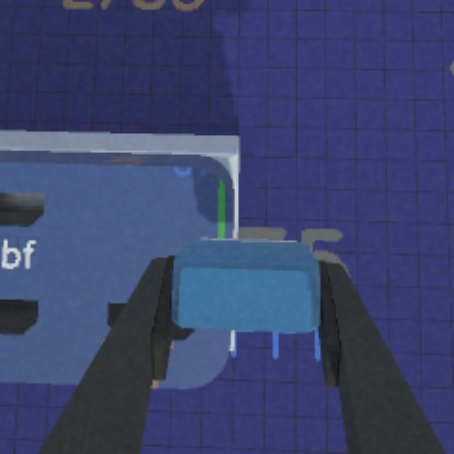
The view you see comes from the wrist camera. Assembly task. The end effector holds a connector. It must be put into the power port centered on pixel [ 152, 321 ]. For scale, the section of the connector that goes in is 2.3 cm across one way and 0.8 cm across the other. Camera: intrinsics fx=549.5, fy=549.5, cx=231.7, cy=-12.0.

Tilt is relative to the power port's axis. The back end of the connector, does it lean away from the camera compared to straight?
No

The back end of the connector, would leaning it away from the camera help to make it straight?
Yes

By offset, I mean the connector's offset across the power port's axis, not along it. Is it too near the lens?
Yes

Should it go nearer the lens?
No

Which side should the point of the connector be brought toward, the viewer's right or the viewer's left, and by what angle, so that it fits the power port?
The viewer's left, 3°

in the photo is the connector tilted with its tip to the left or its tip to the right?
right

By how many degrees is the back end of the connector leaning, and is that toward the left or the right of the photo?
3°, toward the left.

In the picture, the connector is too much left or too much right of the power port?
Too much right

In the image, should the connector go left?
Yes

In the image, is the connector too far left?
No
